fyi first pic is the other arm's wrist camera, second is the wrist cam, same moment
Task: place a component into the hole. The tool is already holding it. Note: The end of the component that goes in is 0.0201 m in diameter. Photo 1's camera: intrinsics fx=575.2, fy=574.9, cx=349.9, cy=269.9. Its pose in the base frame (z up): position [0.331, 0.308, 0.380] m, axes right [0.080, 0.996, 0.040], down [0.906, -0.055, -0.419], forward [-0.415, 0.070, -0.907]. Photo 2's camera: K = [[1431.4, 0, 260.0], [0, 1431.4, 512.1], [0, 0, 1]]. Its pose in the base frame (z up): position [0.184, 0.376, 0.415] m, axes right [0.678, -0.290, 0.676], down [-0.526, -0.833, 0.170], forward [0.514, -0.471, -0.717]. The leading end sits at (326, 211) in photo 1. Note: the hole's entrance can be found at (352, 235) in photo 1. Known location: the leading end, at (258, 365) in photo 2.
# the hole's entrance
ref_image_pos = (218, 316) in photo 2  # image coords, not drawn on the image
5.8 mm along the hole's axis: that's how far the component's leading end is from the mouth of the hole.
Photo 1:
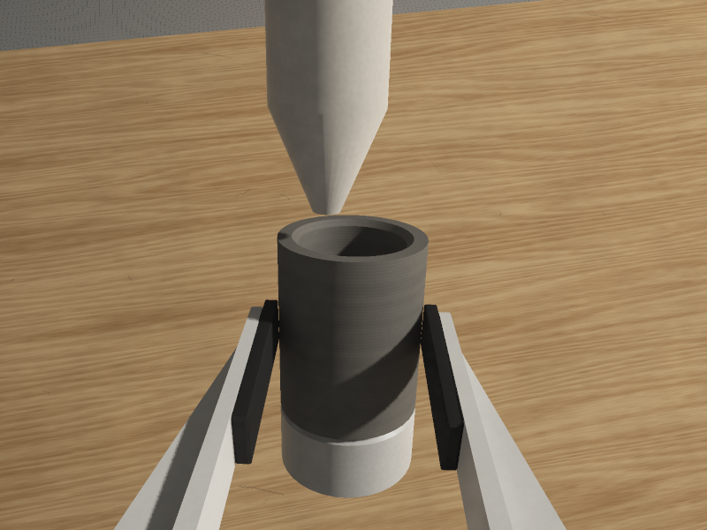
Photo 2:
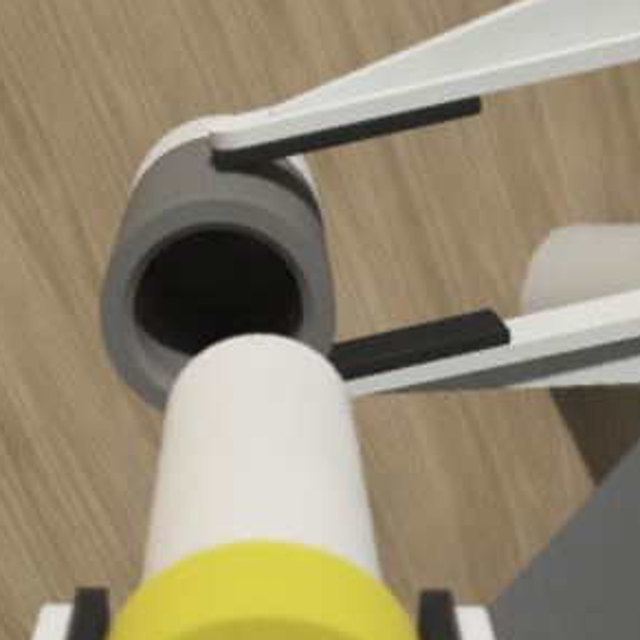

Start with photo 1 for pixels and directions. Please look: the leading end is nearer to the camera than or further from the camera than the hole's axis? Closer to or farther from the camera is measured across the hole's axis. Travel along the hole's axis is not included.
Nearer

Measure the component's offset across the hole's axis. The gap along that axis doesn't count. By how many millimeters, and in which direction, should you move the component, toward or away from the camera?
3.8 mm away from the camera

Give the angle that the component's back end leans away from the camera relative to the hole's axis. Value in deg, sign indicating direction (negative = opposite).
0
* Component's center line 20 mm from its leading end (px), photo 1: (327, 94)
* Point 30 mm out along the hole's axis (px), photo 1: (357, 67)
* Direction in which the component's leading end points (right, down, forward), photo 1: [-0.03, 0.93, 0.37]
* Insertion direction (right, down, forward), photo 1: [-0.03, 0.93, 0.37]
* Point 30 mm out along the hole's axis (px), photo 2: (211, 411)
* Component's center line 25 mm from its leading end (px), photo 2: (259, 451)
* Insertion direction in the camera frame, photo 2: [-0.01, -0.44, 0.90]
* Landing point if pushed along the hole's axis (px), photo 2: (258, 348)
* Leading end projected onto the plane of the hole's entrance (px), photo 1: (326, 241)
